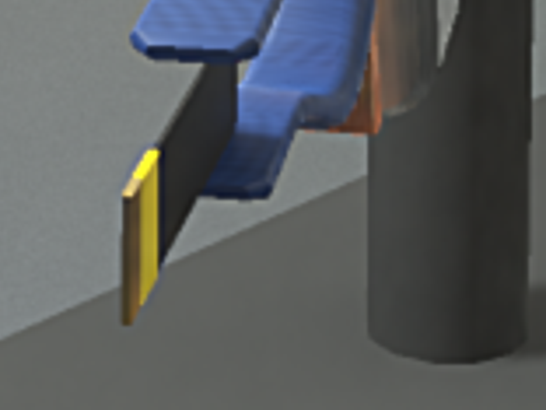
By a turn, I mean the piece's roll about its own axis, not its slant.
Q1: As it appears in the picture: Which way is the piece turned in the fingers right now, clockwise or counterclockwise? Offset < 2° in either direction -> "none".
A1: Clockwise
